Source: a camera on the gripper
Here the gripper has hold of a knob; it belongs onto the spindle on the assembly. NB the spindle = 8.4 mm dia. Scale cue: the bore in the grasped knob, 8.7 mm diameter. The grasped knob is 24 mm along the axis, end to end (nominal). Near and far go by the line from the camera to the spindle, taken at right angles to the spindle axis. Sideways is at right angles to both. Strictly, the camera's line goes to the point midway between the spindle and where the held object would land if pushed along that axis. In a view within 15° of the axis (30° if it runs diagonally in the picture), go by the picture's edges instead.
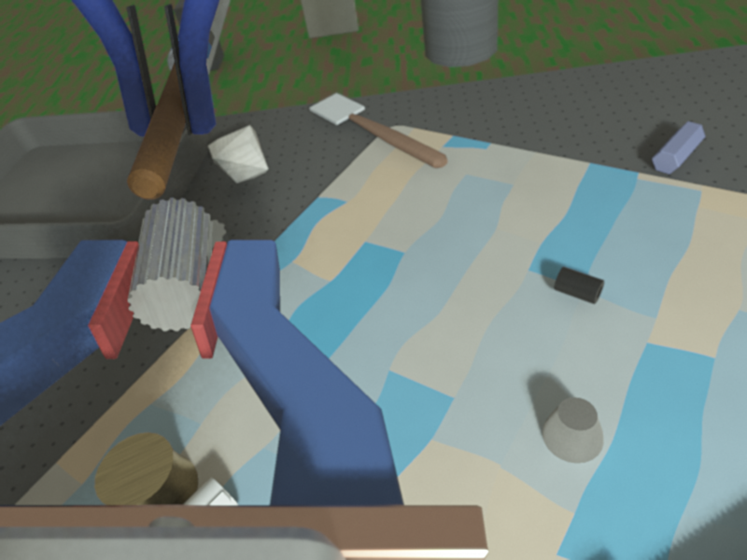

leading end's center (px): (178, 225)
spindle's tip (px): (145, 188)
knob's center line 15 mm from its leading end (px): (173, 272)
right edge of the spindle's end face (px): (157, 192)
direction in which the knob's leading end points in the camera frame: [-0.16, -0.69, 0.70]
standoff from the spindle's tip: 13.7 mm
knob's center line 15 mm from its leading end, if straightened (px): (166, 273)
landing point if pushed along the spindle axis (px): (188, 188)
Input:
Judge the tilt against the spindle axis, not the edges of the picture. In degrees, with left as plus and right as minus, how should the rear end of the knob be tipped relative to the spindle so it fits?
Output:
+5°
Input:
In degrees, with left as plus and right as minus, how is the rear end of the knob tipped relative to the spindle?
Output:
-5°
